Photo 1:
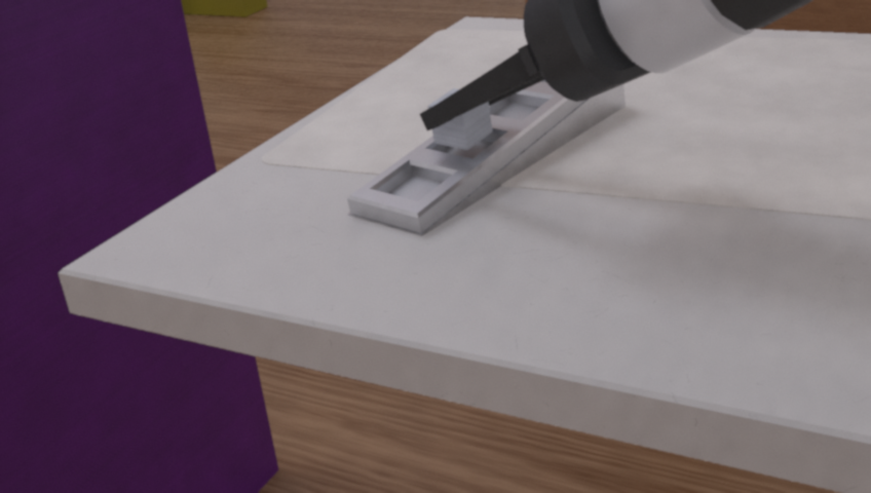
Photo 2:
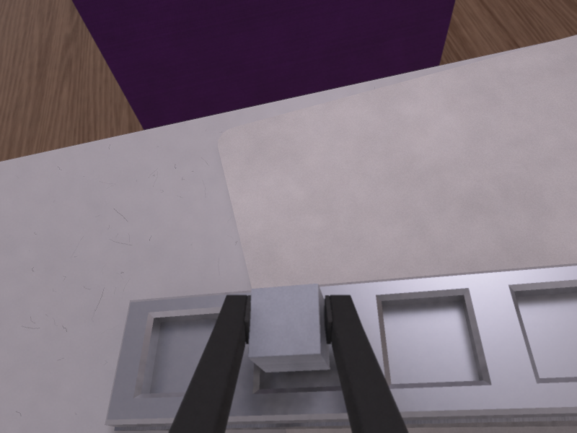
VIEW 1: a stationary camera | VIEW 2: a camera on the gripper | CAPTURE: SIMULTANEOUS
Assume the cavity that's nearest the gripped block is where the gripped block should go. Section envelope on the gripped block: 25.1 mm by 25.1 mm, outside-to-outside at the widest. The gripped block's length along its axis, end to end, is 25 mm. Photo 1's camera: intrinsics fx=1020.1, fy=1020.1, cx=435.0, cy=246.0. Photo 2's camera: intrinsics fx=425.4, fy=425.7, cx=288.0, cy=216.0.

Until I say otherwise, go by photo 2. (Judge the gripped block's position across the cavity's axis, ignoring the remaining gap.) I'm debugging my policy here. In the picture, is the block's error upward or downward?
Upward
